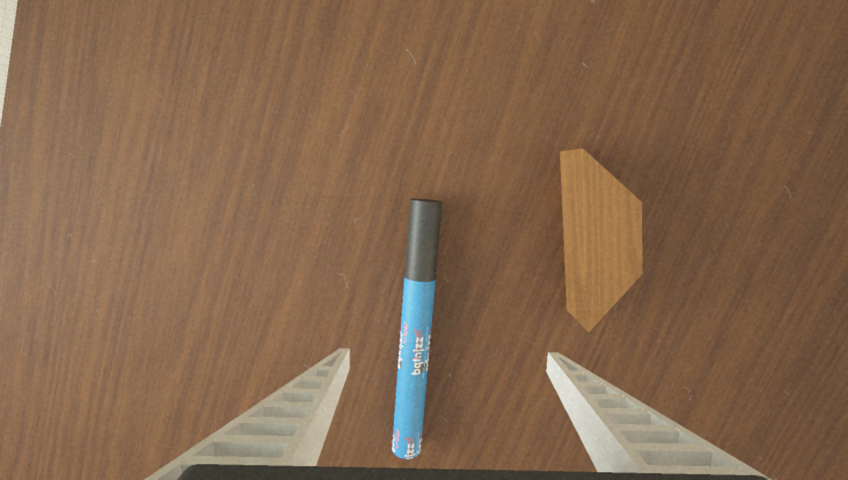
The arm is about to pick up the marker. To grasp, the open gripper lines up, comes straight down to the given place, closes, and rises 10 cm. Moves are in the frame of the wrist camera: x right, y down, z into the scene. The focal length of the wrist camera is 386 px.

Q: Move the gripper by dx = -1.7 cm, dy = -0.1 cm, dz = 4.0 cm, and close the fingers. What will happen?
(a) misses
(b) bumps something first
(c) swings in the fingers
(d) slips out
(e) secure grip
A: e

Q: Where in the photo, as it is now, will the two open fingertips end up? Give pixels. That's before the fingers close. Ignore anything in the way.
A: (332, 333) and (492, 336)

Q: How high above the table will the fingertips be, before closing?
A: 0.8 cm
